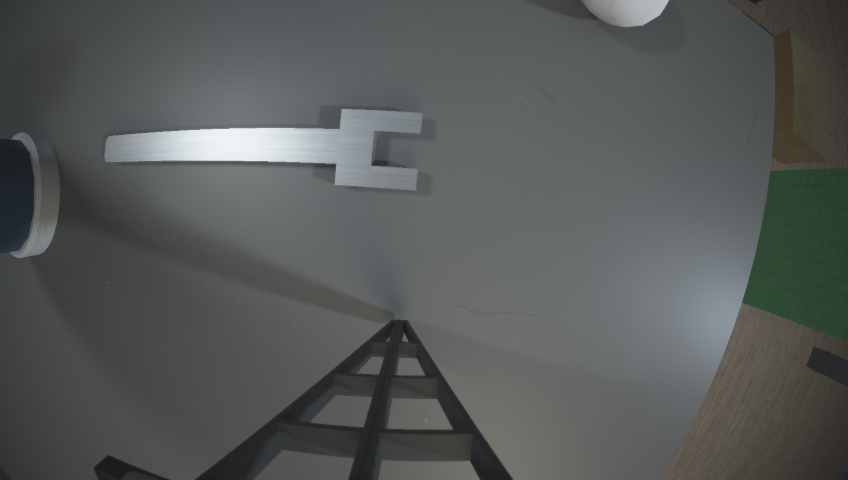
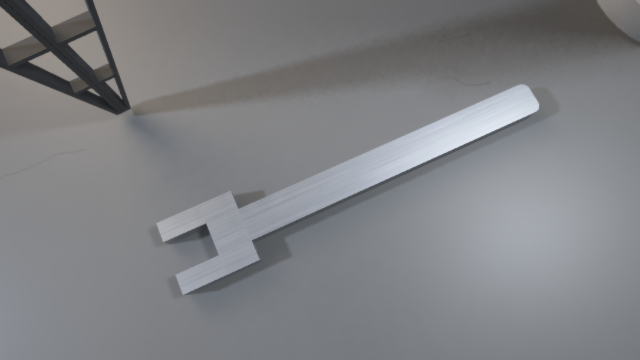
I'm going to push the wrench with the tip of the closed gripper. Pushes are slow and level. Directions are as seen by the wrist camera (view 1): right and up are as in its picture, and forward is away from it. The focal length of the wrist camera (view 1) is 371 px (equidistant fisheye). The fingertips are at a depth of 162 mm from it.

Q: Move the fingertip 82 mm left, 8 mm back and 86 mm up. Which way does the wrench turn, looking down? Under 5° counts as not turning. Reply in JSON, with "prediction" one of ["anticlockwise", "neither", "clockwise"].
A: {"prediction": "neither"}

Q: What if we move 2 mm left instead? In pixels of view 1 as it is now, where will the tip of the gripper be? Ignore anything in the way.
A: (395, 325)

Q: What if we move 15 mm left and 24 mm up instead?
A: (366, 271)

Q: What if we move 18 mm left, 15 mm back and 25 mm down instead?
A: (357, 387)
